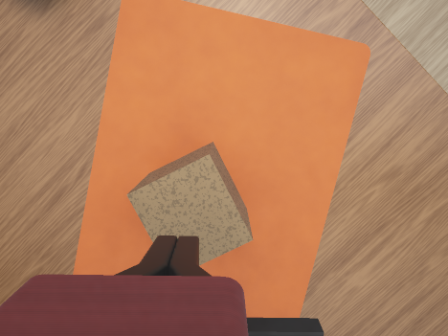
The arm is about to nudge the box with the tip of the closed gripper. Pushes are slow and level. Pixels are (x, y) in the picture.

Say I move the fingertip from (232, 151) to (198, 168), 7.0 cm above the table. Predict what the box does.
It slides, and turns counterclockwise by about 20° (seen from above).
